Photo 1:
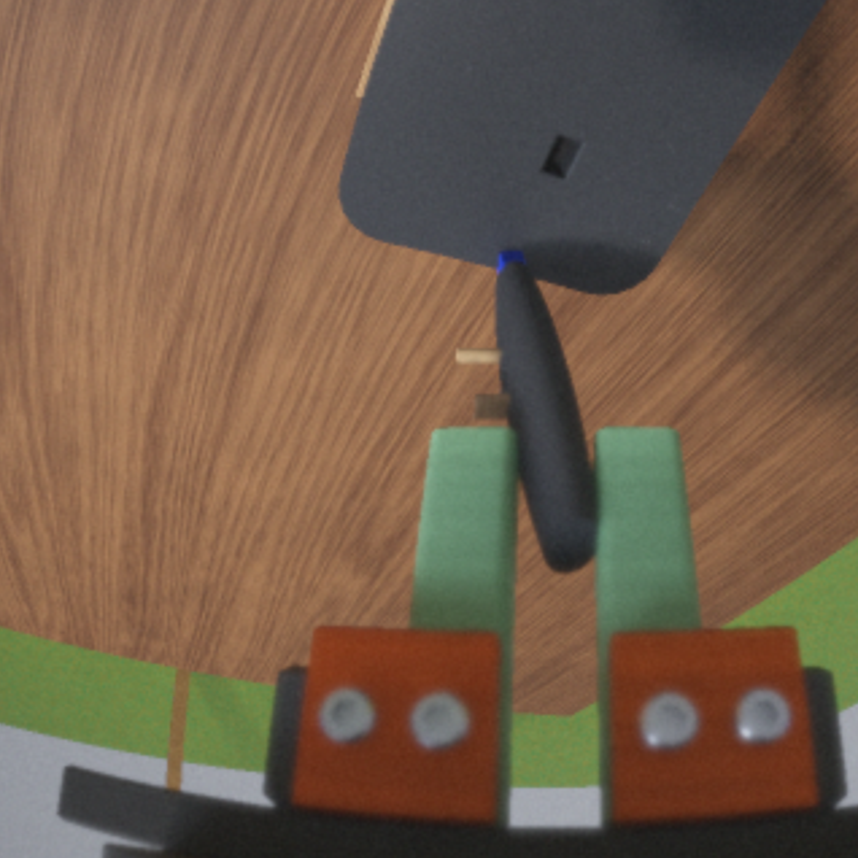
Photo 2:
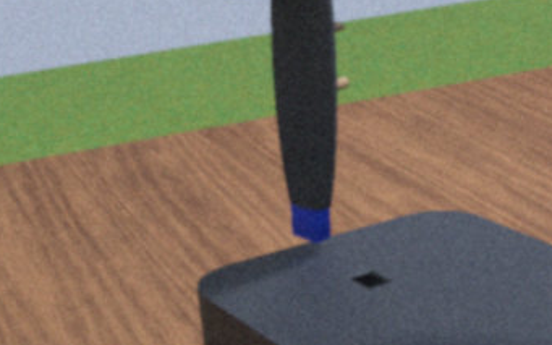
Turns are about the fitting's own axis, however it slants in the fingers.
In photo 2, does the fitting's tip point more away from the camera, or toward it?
away

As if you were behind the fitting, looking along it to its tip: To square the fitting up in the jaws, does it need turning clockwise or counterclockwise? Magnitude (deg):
counterclockwise, 9 degrees

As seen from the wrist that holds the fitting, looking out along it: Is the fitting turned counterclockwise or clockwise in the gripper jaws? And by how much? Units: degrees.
clockwise, 9 degrees

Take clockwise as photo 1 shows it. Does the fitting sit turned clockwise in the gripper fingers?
yes
